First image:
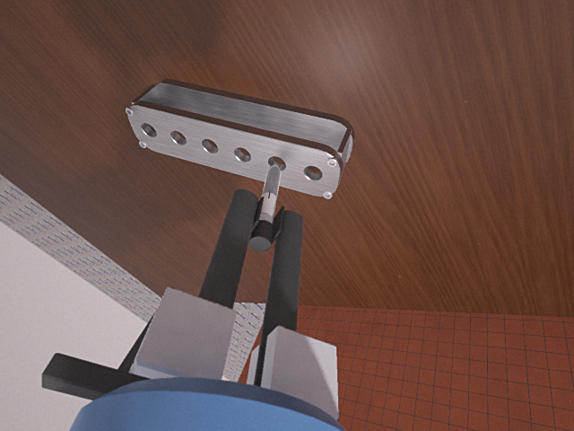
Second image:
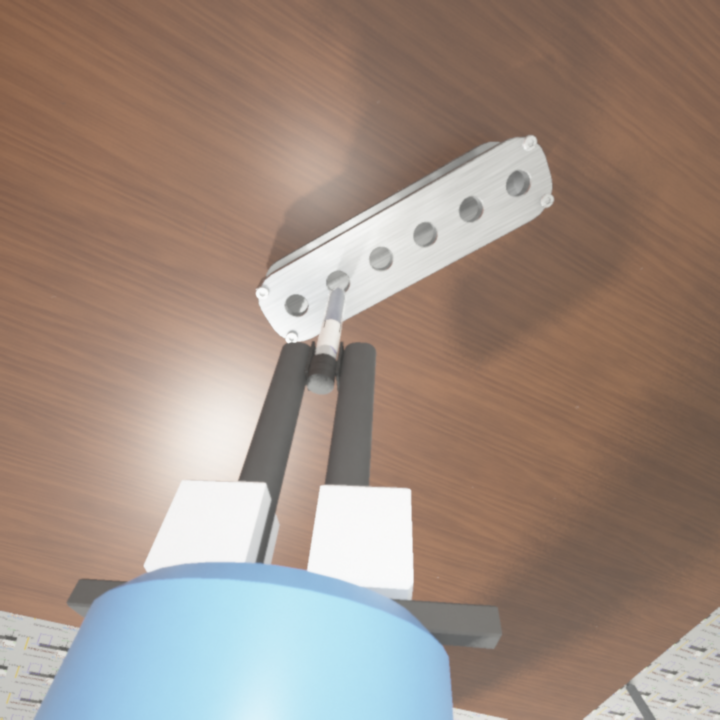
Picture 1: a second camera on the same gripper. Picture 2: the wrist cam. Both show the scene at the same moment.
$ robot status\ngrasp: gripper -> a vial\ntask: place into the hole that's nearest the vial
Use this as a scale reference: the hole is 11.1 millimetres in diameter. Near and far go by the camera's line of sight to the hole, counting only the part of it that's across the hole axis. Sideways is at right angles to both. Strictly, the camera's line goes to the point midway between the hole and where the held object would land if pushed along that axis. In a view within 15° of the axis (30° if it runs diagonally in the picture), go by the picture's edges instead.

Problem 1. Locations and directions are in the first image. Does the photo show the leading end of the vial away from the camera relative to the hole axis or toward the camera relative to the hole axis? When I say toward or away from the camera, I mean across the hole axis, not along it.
Toward
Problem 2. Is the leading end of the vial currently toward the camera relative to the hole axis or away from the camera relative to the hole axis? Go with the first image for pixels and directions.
Toward
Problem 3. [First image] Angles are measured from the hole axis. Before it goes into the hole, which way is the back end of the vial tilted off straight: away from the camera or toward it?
The back end is tilted 15.6° toward the camera.
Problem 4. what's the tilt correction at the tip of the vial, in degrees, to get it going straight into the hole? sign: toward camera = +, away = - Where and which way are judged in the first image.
+15.6°
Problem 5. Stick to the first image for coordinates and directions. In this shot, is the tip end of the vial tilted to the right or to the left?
It's tilted to the left.
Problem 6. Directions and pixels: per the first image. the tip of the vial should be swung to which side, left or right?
right
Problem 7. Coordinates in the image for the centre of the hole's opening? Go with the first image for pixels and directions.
(277, 164)
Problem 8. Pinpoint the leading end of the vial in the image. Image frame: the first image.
(275, 165)
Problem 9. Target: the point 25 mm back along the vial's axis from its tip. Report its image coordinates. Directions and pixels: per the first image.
(270, 189)
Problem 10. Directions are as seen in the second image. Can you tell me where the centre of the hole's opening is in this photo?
(338, 282)
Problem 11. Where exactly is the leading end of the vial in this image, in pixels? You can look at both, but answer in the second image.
(339, 287)
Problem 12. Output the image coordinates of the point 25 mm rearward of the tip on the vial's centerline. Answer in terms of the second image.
(333, 316)
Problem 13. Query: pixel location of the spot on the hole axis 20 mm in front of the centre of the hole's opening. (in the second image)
(340, 293)
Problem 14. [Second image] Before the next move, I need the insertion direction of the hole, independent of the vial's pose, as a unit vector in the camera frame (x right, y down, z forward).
[-0.08, -0.41, 0.91]
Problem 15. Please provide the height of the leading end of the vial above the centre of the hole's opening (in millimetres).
2.9 mm
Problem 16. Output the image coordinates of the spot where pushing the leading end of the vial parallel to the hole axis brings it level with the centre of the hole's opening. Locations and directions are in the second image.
(339, 285)
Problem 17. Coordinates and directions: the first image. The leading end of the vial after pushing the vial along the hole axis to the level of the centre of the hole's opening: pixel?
(277, 162)
